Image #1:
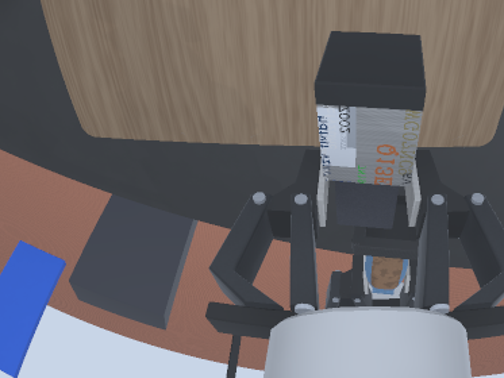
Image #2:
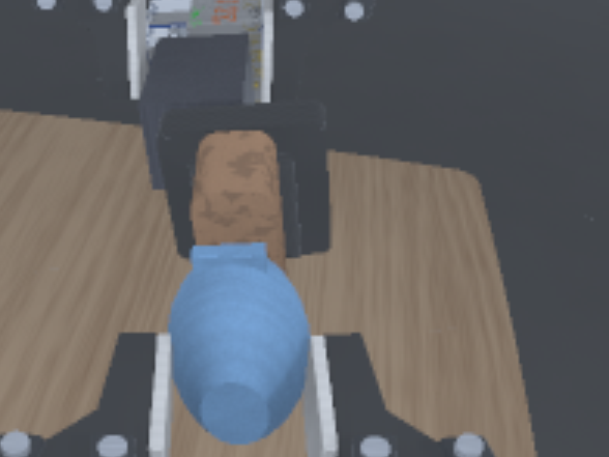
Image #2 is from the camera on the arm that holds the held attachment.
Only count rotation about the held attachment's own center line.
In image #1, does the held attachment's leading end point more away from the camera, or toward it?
toward
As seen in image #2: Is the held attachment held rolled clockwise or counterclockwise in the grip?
counterclockwise
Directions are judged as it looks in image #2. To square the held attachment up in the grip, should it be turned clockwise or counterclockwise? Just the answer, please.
clockwise
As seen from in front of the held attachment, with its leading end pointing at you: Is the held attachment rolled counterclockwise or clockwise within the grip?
clockwise
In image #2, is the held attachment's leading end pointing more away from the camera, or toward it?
away
